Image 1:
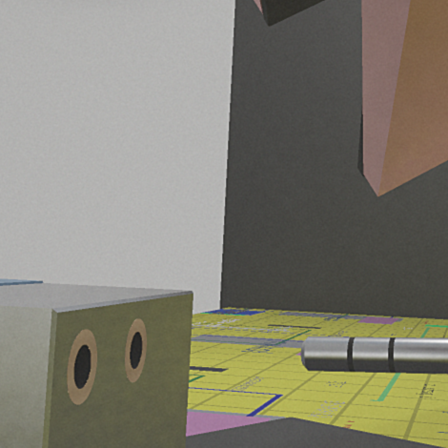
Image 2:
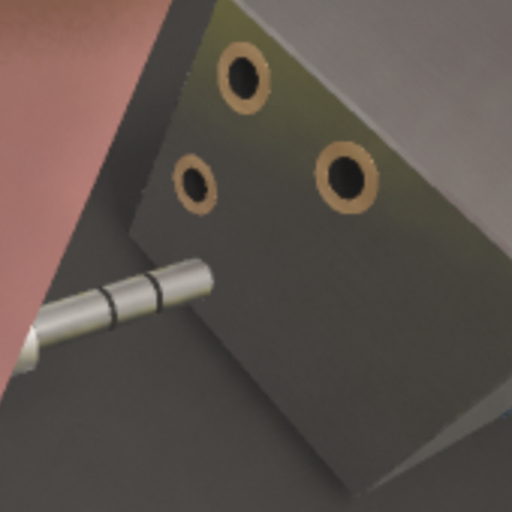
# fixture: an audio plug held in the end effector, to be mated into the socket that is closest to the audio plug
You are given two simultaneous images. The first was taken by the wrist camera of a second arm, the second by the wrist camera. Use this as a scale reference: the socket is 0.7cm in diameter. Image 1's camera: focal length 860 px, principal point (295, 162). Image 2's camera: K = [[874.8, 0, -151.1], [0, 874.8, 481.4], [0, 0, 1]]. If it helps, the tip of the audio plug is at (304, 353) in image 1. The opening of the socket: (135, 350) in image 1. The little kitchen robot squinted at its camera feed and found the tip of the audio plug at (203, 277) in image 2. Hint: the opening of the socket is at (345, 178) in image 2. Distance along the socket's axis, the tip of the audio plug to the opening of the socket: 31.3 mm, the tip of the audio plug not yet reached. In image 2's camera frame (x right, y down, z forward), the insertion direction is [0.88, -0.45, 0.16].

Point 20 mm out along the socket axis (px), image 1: (239, 356)
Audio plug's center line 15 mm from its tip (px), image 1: (383, 354)
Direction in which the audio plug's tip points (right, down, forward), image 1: [-0.96, 0.05, 0.29]
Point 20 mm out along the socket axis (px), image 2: (243, 229)
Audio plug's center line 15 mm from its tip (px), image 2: (113, 306)
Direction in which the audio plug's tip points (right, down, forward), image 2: [0.93, -0.31, 0.16]
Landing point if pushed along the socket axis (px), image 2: (368, 194)
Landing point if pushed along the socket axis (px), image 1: (144, 343)
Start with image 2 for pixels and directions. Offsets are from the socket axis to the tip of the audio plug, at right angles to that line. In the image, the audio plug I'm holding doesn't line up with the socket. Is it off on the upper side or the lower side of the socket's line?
lower
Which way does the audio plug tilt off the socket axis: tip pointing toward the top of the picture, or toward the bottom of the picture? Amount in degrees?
8.3 degrees down
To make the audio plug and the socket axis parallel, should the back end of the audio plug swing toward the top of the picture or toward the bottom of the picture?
Down
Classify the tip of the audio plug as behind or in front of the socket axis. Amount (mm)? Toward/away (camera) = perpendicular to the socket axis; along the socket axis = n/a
2.6 mm in front
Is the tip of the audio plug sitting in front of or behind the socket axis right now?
In front
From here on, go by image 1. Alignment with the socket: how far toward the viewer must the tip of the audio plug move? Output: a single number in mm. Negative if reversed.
4.4
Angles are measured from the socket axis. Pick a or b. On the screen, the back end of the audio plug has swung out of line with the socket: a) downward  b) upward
b
